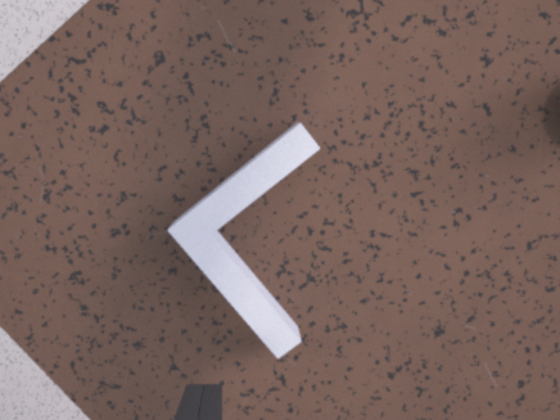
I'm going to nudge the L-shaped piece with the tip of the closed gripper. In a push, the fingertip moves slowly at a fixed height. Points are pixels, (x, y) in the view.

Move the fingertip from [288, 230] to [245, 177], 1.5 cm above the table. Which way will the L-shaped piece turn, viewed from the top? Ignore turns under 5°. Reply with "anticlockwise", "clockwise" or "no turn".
anticlockwise

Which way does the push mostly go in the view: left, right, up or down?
up
